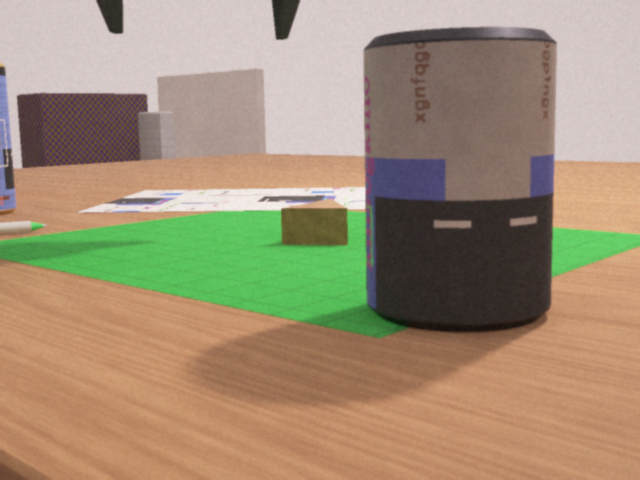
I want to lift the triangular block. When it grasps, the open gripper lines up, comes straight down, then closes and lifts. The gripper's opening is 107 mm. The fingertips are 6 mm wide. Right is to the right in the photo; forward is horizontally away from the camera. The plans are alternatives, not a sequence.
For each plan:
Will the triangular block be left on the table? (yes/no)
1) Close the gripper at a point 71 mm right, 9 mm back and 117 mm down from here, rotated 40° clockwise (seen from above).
no
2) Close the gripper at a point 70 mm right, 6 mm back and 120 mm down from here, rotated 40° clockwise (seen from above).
no
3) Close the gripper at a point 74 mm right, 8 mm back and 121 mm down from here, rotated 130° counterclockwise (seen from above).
no
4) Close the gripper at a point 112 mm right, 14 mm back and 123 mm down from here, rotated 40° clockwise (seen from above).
yes
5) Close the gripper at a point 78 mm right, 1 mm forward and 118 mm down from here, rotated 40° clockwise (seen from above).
no
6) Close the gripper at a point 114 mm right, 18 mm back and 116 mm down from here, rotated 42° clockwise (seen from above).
yes
